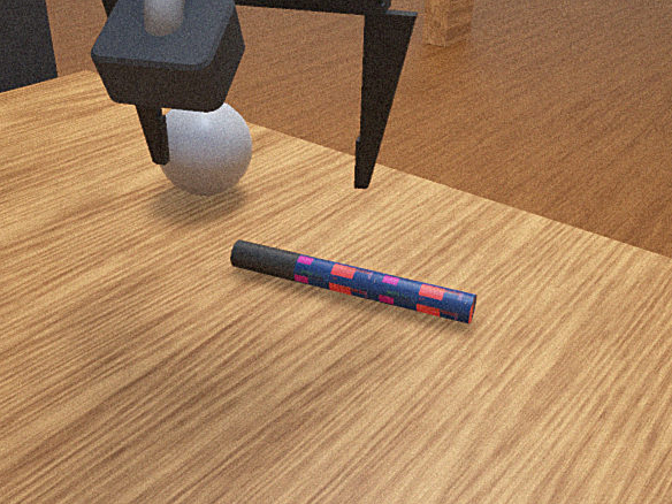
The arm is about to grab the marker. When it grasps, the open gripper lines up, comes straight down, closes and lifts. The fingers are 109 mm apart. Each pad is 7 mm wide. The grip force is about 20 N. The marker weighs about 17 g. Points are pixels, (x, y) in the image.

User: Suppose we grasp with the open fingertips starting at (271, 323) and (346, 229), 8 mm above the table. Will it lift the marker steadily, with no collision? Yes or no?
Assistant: Yes
